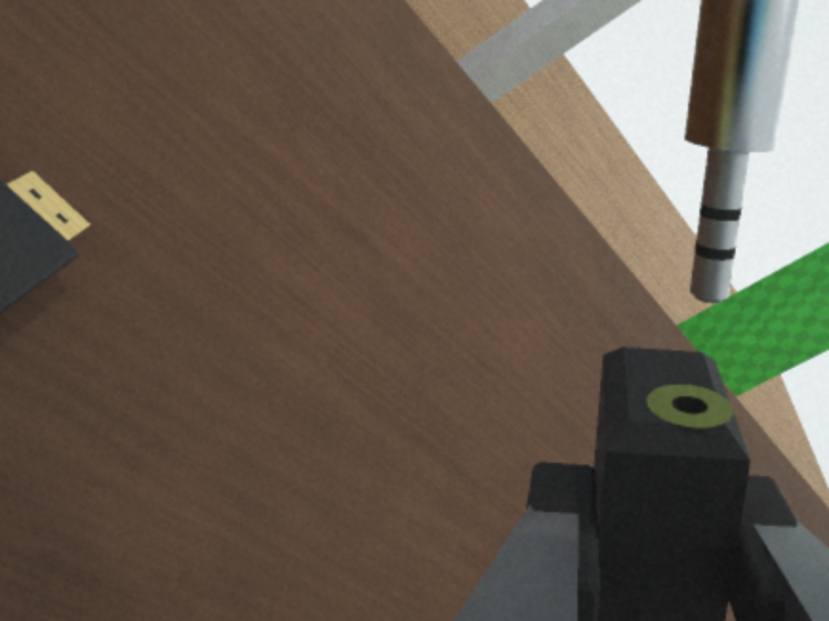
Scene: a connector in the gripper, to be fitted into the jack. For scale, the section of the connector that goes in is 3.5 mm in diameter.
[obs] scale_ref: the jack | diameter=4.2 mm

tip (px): [708, 298]
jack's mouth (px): [689, 405]
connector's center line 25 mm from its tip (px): [748, 4]
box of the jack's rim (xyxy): [671, 396, 707, 414]
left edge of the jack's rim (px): [671, 402]
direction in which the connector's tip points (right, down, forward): [-0.08, 0.94, 0.32]
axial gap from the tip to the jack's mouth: 18.4 mm
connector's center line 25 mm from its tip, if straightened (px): [745, 4]
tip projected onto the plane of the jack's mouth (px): [685, 474]
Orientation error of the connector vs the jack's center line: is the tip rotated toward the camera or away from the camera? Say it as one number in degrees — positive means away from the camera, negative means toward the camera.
1
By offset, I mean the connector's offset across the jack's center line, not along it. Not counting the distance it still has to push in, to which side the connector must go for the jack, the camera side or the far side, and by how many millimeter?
To the far side, 14.0 mm.
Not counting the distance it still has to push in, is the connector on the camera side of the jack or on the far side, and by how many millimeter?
On the camera side, 14.0 mm.
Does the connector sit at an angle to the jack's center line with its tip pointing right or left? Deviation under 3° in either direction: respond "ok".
ok
